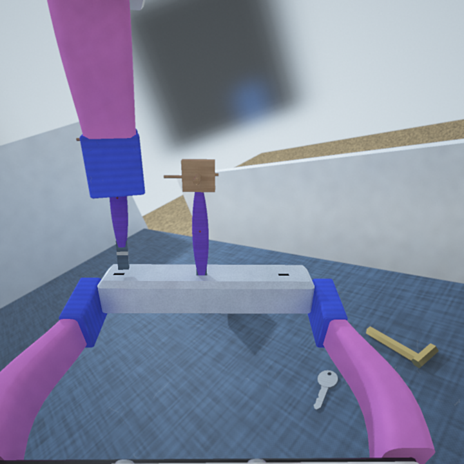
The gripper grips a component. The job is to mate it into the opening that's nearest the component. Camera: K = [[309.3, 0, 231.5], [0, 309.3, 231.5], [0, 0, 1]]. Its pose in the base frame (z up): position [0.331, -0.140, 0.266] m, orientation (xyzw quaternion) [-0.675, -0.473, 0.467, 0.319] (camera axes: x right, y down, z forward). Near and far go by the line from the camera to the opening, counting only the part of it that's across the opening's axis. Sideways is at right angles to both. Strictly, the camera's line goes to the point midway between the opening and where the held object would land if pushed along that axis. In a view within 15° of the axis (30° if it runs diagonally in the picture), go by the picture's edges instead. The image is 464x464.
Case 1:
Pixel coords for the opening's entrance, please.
(118, 274)

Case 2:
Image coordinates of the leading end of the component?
(123, 269)

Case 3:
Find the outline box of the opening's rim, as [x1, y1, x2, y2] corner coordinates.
[112, 272, 125, 275]

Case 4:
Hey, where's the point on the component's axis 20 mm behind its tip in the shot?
(120, 228)

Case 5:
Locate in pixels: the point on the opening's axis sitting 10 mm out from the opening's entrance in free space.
(116, 255)

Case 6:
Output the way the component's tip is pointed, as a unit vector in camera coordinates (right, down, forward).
[-0.04, 0.95, 0.31]

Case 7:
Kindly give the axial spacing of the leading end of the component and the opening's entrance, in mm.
2.1

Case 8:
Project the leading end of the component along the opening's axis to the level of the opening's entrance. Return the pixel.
(124, 273)

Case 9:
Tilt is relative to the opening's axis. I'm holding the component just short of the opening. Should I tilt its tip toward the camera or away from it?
Away from the camera.

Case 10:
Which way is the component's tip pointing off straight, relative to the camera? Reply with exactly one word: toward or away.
toward

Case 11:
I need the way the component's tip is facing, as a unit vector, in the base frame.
[0.03, -0.37, -0.93]

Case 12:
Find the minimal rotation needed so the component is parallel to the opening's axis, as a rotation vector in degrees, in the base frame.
[2, 5, -2]

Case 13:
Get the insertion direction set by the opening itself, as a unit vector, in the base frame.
[-0.07, -0.34, -0.94]

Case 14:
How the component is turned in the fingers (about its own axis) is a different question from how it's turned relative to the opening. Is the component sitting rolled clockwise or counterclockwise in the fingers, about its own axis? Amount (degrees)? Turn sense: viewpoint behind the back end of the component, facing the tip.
Hard to tell from this view: probably between 47° clockwise and 4° clockwise. A closer look or another angle would help.

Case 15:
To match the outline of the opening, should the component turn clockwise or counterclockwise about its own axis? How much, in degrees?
Can't tell exactly from this view: somewhere between 15° clockwise and 28° counterclockwise. A closer look or another angle would help.

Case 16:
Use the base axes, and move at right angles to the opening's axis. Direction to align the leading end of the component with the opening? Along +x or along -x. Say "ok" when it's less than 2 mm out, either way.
ok

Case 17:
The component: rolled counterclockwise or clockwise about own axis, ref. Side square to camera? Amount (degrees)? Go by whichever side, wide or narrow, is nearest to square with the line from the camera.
Unclear from this view: somewhere between 46° clockwise and 4° clockwise. I'd look again from closer, or from another side.

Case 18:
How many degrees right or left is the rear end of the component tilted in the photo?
3° right.
